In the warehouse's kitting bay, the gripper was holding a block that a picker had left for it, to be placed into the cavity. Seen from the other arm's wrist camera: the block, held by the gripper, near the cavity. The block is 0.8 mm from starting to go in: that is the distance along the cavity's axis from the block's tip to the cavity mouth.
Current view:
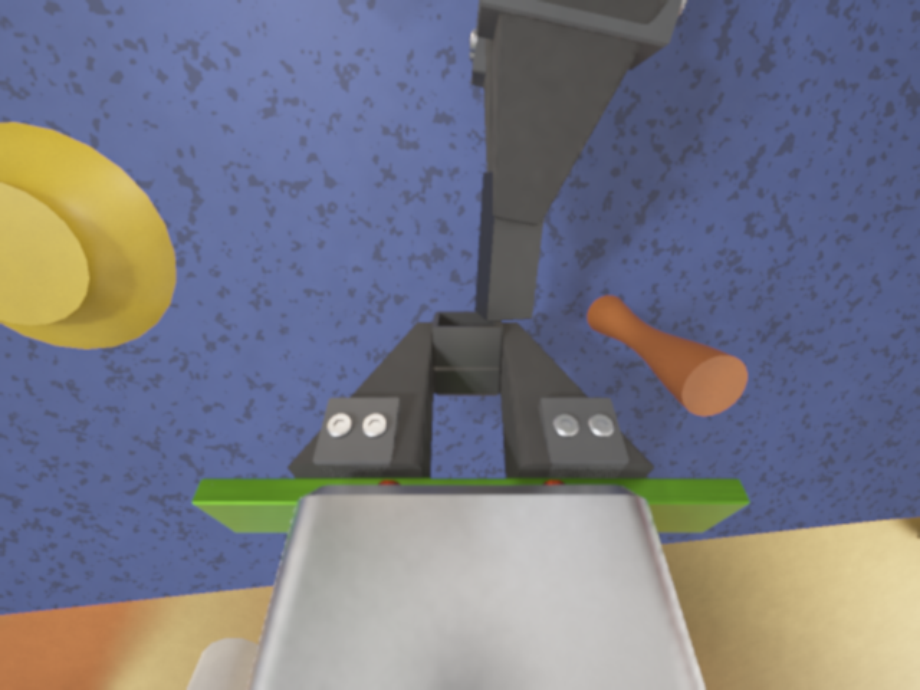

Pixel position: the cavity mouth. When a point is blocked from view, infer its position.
(467, 319)
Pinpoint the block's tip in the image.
(502, 315)
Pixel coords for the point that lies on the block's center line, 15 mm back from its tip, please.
(506, 269)
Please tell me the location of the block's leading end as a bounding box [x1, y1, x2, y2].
[474, 309, 532, 322]
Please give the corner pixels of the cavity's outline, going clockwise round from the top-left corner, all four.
(439, 312), (494, 312), (498, 326), (437, 326)
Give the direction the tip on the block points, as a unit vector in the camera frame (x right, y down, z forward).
[-0.04, 0.93, 0.37]
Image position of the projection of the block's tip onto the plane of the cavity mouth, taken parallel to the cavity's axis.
(502, 317)
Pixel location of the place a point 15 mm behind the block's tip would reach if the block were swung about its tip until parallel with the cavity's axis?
(504, 269)
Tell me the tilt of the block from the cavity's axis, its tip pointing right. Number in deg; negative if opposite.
-3
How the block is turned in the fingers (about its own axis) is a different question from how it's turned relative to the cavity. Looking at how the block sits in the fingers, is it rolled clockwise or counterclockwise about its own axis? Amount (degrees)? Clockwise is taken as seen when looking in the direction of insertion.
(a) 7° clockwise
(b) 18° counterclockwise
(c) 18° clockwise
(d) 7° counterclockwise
b
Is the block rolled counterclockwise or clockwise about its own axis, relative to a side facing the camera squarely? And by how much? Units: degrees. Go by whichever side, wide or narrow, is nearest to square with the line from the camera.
25° counterclockwise
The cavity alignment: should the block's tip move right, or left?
Left
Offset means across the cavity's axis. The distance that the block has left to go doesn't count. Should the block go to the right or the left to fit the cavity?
It should go to the left.
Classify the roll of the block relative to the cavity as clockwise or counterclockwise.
Counterclockwise
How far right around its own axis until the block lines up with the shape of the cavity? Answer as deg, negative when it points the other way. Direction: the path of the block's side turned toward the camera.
-18
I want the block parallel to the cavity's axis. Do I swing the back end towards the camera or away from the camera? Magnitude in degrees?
0°
